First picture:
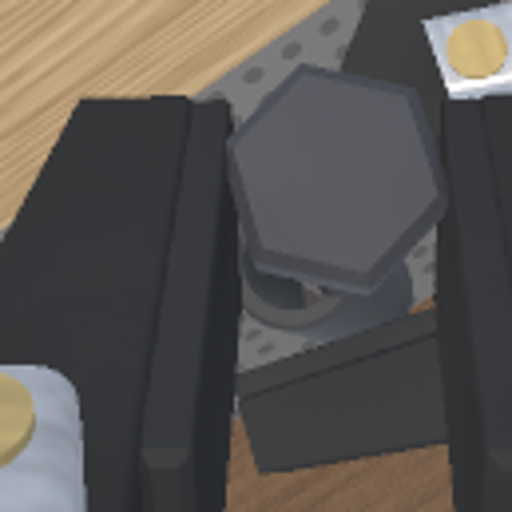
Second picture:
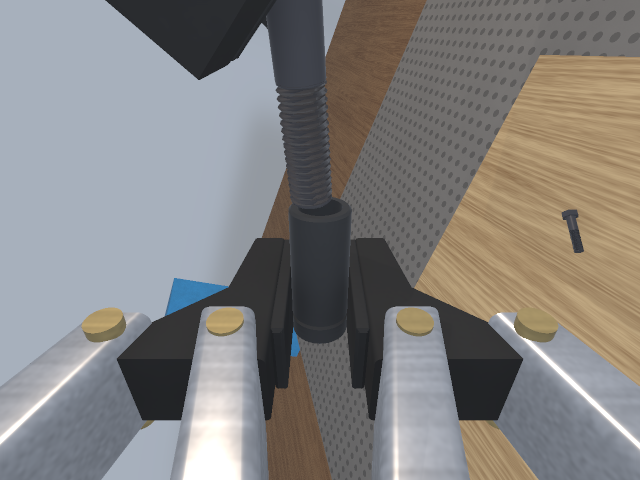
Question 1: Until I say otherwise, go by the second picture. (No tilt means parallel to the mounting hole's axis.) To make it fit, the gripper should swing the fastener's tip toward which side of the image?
Left
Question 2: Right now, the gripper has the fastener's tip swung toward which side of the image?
Right
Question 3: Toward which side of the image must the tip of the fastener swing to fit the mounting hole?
Left
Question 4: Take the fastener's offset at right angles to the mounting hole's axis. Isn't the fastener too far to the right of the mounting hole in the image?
No
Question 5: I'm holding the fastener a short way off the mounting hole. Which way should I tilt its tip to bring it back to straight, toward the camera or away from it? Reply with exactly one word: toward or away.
toward
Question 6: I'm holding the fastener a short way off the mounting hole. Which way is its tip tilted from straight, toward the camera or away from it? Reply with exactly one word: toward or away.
away
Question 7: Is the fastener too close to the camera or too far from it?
Too close
